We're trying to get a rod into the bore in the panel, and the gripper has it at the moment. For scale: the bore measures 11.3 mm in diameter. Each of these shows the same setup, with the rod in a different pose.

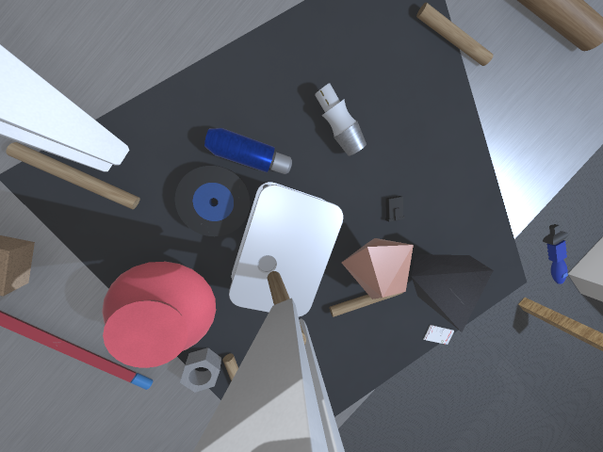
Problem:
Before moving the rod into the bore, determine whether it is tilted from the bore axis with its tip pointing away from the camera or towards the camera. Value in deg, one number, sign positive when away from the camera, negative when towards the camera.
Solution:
2
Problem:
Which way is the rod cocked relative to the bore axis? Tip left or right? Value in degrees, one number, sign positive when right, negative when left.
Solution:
-2
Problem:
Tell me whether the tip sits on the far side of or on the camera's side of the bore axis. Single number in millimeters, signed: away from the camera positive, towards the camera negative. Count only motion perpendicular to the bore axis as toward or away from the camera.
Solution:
7.7
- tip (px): (274, 277)
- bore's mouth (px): (267, 264)
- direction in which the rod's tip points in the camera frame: [-0.24, -0.19, 0.95]

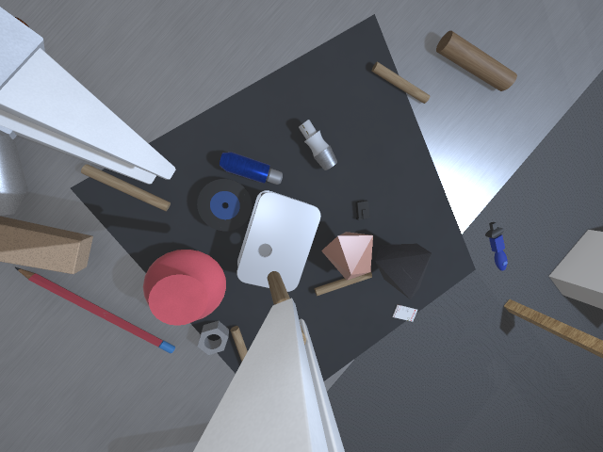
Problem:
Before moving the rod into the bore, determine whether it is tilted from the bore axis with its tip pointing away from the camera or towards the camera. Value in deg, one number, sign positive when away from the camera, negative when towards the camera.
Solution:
0
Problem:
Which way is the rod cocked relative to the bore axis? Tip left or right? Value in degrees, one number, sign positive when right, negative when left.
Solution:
0
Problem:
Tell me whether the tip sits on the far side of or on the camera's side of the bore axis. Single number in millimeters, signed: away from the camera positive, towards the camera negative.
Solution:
0.0
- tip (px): (274, 277)
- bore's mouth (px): (265, 250)
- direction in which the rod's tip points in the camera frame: [-0.24, -0.19, 0.95]

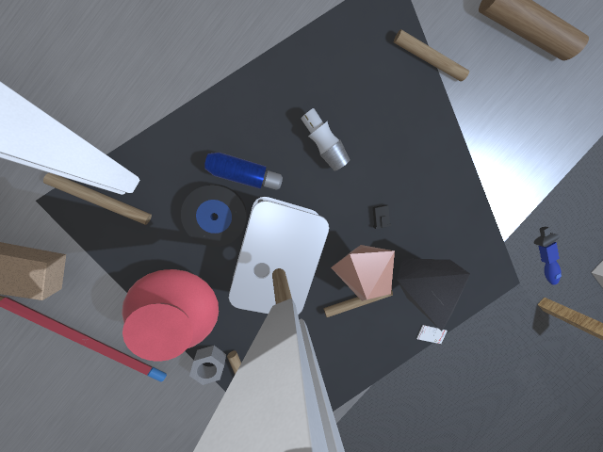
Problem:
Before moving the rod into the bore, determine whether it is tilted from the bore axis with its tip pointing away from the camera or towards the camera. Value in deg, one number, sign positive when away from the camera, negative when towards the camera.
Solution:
0
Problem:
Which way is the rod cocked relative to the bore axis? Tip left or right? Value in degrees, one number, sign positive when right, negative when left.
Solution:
0
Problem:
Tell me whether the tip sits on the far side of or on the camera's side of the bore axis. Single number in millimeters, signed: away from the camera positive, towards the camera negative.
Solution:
-5.9
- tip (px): (278, 274)
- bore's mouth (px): (261, 270)
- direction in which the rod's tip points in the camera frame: [-0.17, -0.22, 0.96]
